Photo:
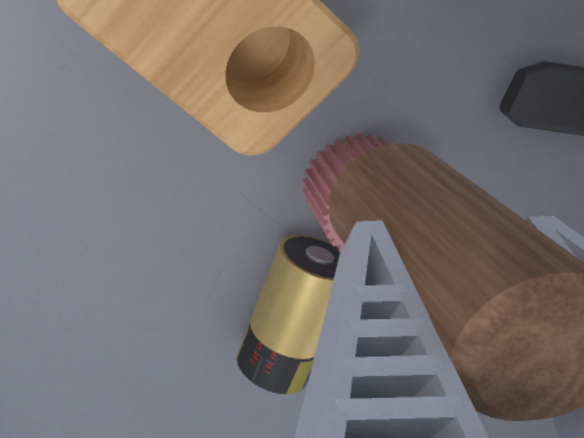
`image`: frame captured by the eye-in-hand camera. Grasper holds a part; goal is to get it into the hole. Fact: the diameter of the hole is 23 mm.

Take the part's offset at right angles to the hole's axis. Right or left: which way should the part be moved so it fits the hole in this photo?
left
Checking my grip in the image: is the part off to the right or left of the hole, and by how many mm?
Right, 7.4 mm
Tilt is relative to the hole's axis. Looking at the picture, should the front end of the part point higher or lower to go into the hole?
higher
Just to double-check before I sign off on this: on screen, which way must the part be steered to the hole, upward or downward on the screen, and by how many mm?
Upward, 3.6 mm
